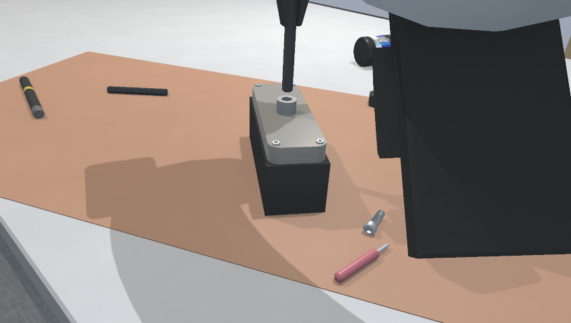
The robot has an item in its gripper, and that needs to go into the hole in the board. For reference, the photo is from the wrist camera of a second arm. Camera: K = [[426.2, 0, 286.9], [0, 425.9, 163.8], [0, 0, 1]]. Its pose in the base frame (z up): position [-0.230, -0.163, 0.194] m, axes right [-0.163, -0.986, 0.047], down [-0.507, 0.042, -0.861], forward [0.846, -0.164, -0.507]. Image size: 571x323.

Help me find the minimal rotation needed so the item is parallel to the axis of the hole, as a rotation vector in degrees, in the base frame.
[0, 0, 0]
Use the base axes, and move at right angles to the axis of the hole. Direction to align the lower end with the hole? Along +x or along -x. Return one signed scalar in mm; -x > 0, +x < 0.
0
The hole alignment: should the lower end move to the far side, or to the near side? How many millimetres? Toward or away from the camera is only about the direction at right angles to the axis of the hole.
0 mm
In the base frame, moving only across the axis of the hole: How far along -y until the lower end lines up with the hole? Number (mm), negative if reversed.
0
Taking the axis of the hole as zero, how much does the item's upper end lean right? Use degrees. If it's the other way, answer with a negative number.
0
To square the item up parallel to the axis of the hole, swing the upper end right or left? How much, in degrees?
0°
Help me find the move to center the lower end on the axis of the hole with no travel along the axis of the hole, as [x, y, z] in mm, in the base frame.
[-0.2, 0.1, 0.0]
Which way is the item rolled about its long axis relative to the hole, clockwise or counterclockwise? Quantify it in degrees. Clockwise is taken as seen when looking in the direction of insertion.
Hard to tell from this view: probably between 9° counterclockwise and 52° counterclockwise. A closer look or another angle would help.
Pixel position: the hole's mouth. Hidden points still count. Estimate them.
(286, 98)
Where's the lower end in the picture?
(287, 90)
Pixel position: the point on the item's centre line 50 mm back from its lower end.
(290, 25)
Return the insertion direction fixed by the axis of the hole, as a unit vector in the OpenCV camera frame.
[-0.05, 0.86, 0.51]
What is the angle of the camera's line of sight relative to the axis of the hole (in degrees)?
68°
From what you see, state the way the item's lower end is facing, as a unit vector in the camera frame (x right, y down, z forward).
[-0.05, 0.86, 0.51]
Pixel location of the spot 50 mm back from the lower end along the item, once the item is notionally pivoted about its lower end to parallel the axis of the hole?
(290, 25)
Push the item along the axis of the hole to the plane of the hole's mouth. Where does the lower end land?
(286, 98)
